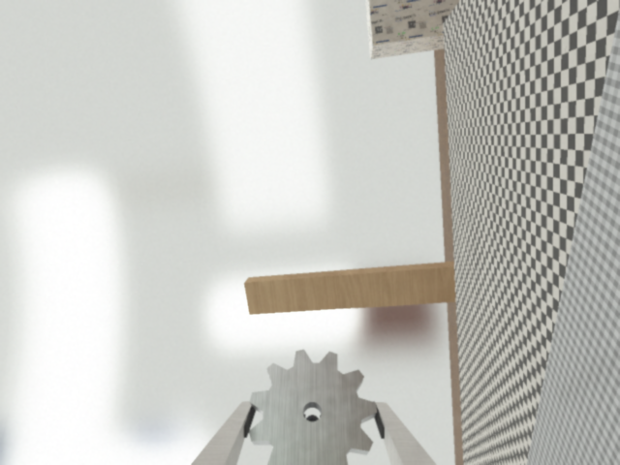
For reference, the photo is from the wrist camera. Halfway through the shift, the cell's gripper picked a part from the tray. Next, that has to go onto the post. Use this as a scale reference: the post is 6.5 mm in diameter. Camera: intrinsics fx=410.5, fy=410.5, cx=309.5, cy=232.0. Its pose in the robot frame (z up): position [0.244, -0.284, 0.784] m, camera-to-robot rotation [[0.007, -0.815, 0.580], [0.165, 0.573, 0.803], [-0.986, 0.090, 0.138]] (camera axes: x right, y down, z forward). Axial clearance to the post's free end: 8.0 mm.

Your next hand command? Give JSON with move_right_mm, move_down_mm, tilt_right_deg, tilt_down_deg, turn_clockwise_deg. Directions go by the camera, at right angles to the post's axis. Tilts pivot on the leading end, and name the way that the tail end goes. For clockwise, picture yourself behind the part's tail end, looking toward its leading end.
{"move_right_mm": 0.0, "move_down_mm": 0.3, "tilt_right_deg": 0, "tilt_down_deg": 0, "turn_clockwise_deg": 0}
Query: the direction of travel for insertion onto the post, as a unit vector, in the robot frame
[0.00, 0.99, 0.16]
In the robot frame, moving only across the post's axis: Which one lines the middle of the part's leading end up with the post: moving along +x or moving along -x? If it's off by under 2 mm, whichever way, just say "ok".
ok
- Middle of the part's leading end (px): (312, 417)
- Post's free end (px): (312, 422)
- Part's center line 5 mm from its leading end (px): (312, 414)
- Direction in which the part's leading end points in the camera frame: [0.01, 0.58, 0.81]
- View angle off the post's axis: 10.9°
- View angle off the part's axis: 11.5°
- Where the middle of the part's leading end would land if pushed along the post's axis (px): (312, 421)
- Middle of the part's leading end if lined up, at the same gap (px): (312, 418)
